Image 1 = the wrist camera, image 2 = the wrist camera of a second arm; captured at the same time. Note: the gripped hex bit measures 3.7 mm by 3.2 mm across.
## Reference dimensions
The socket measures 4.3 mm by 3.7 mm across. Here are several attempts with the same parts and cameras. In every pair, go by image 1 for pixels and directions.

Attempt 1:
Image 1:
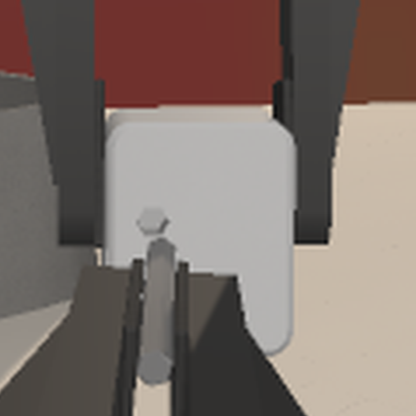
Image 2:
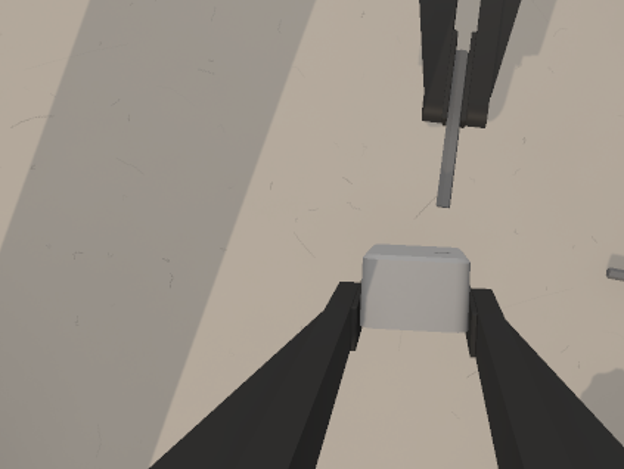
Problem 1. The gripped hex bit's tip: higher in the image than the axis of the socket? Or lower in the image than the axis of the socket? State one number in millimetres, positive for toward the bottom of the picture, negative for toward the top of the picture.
1
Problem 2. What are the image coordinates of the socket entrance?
(152, 222)

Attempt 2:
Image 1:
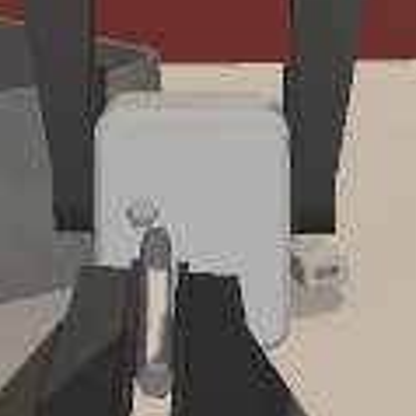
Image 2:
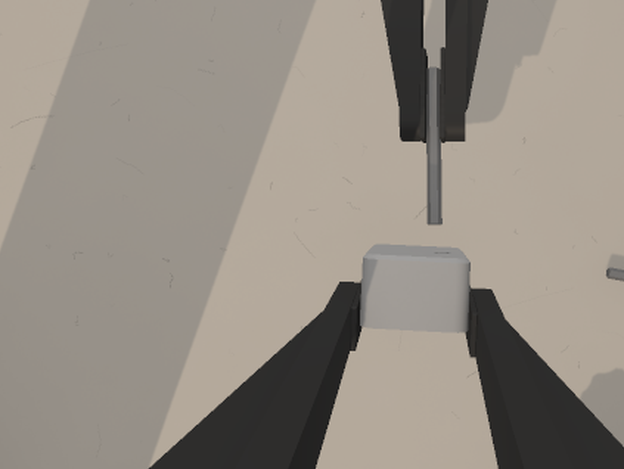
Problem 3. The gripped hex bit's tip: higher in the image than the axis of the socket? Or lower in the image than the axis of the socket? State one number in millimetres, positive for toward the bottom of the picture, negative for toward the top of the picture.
2
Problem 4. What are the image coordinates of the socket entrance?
(141, 212)
